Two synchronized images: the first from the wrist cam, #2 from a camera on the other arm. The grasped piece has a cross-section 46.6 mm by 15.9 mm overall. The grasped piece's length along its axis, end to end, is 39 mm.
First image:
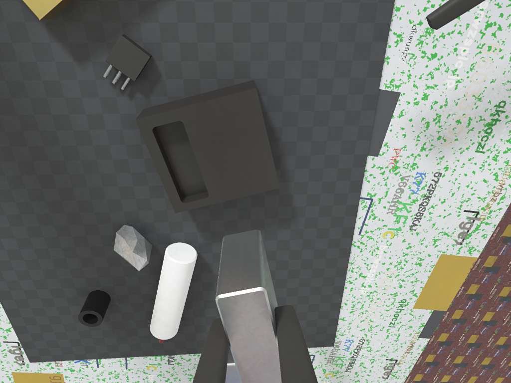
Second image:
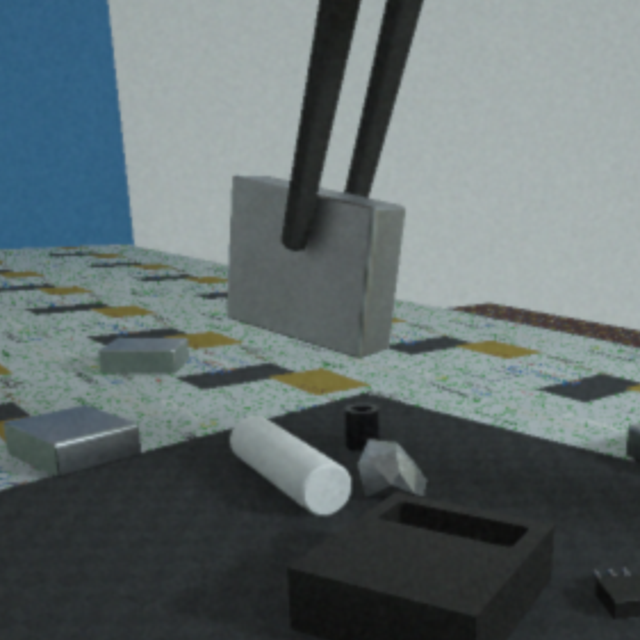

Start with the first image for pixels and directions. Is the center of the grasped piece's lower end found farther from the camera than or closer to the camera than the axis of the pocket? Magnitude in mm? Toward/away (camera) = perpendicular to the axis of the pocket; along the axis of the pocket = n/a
21.9 mm farther
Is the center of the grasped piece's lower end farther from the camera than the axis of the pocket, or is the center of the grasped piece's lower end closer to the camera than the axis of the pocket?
Farther
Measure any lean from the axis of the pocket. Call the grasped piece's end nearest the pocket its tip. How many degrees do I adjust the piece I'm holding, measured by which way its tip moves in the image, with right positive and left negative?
-3°
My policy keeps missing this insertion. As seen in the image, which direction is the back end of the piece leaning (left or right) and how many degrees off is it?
Left, 3 degrees
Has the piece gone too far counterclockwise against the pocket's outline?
No
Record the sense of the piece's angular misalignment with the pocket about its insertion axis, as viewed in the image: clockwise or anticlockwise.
clockwise
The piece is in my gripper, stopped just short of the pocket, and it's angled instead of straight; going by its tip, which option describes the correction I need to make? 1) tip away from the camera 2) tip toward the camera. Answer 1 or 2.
2
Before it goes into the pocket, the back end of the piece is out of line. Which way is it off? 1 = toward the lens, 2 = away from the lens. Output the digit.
1
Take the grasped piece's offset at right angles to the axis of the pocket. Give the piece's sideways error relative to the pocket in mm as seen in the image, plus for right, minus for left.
+37.9 mm
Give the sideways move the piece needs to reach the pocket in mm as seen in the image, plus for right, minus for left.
-37.9 mm
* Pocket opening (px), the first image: [182, 164]
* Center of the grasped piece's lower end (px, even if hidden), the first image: [252, 278]
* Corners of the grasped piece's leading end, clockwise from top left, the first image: [223, 236], [258, 229], [278, 316], [247, 322]
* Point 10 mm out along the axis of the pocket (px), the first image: [179, 172]
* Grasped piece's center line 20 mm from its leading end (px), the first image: [253, 310]
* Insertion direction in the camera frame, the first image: [-0.06, -0.48, 0.87]
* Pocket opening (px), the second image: [452, 522]
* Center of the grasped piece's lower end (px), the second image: [306, 333]
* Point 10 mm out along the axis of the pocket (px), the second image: [453, 494]
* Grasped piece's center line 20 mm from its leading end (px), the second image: [312, 262]
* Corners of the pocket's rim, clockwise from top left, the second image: [375, 518], [400, 500], [530, 527], [511, 548]
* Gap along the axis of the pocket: 62.4 mm
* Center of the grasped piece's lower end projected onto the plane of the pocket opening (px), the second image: [314, 535]
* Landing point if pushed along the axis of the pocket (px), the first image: [246, 203]
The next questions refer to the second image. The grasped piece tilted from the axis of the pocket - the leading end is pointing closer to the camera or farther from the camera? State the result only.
Farther
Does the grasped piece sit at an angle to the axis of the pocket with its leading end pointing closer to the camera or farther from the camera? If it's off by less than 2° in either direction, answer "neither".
Farther
